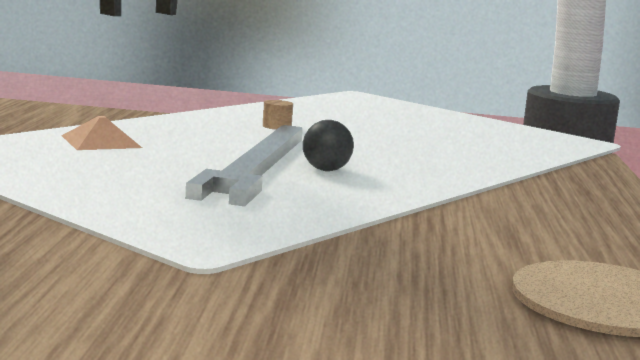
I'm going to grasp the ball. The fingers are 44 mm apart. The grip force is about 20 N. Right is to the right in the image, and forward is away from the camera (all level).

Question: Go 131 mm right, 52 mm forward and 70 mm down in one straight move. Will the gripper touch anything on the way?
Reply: No
